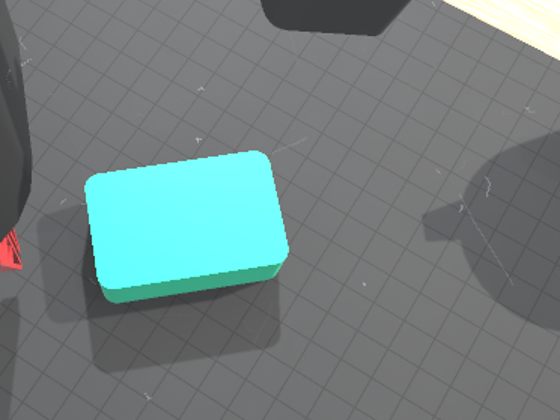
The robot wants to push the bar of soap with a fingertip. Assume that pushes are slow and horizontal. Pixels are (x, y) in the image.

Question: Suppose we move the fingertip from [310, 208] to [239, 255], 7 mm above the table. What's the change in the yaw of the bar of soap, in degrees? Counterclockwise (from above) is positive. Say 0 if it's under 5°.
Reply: -10
